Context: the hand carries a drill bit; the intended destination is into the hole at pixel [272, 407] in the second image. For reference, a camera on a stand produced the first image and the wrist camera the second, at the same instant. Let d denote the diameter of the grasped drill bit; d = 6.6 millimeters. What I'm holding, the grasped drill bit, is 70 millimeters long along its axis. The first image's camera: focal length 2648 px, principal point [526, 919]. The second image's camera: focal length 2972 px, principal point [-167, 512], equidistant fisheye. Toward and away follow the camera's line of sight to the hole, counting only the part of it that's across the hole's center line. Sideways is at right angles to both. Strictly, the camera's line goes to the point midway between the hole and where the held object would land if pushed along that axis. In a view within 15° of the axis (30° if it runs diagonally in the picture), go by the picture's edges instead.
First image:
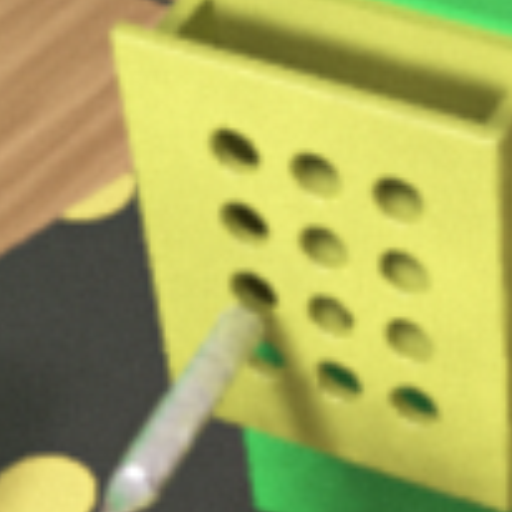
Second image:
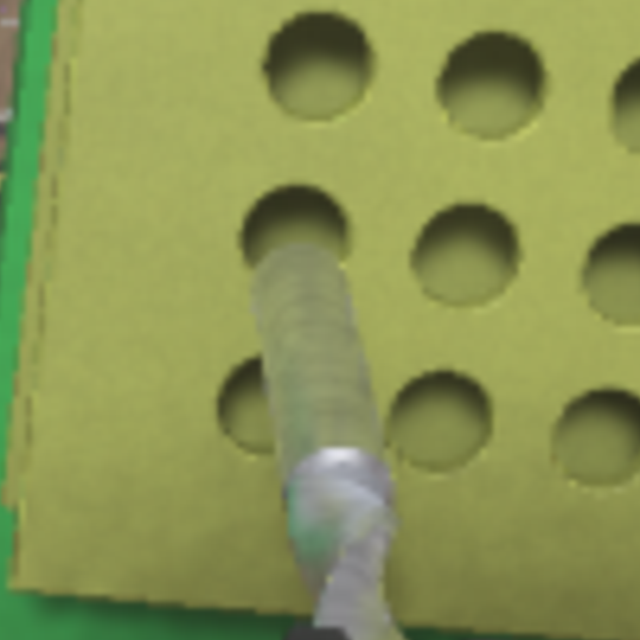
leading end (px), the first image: [247, 319]
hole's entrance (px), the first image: [262, 358]
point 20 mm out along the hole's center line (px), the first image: [195, 449]
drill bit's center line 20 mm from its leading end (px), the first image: [177, 423]
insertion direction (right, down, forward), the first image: [0.42, -0.75, 0.51]
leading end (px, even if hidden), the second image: [298, 283]
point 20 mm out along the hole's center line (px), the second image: [309, 508]
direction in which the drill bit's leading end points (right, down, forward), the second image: [0.06, -0.48, 0.88]
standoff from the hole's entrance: 3 mm
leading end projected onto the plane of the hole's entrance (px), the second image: [293, 272]
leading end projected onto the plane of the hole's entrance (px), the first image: [256, 306]
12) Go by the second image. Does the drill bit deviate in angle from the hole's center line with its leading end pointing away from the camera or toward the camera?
toward
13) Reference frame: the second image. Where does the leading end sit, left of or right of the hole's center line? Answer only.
right
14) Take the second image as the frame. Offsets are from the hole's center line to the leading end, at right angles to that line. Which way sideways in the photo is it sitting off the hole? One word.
right
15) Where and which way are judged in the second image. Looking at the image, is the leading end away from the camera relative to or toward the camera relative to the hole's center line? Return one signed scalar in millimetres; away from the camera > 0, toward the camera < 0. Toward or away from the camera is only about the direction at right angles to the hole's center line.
-9
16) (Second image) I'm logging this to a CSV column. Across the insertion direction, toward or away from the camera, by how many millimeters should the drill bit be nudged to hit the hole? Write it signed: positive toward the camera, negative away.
-9
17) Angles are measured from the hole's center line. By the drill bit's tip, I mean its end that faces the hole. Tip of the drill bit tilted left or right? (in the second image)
Right
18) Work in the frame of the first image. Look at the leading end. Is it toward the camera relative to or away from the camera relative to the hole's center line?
toward
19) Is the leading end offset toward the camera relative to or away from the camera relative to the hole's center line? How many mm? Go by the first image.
9 mm toward
